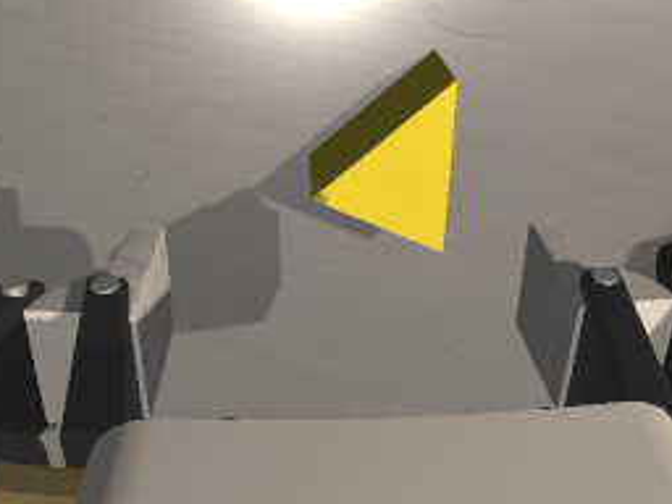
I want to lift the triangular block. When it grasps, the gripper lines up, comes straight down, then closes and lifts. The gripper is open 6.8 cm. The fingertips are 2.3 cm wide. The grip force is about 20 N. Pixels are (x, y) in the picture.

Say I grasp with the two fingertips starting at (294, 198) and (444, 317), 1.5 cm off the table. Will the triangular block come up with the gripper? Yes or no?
No
